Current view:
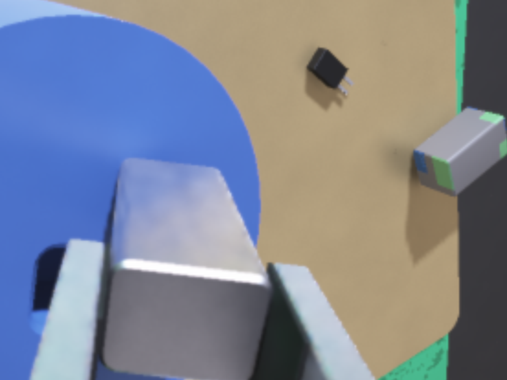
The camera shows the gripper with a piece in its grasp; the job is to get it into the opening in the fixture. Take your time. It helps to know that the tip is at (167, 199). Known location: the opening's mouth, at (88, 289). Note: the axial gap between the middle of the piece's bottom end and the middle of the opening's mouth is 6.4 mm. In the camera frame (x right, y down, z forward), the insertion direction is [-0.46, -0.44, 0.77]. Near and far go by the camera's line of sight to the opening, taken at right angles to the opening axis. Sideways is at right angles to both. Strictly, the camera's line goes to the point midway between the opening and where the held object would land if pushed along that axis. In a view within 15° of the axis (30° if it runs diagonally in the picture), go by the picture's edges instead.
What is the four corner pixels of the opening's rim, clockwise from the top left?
(42, 250), (142, 249), (128, 323), (32, 330)
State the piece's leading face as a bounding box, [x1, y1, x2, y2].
[115, 159, 221, 239]
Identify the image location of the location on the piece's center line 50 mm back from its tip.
(176, 264)
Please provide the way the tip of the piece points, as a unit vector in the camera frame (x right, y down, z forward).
[0.01, -0.41, 0.91]
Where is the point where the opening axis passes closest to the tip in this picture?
(98, 298)
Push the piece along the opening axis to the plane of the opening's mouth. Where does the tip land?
(155, 192)
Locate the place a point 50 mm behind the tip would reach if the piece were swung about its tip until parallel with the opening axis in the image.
(285, 272)
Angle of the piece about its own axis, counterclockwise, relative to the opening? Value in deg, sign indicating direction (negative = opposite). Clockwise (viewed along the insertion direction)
2
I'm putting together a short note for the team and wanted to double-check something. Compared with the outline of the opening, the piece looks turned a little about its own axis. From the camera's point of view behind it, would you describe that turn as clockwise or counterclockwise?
Counterclockwise
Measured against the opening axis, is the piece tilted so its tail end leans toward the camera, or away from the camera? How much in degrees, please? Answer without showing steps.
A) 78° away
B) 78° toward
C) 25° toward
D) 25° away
C
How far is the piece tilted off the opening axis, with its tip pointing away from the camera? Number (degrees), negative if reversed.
25
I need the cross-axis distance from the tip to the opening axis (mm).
32.0 mm
